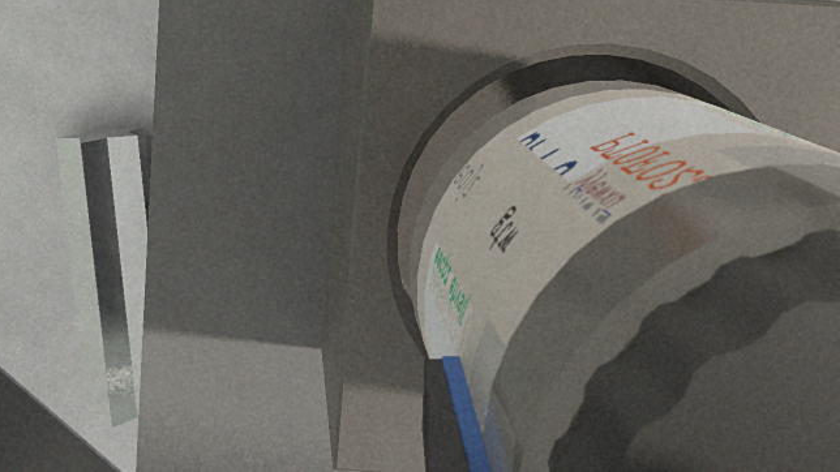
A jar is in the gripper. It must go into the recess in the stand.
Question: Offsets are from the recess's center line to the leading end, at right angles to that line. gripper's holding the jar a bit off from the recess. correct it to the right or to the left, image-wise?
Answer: to the right
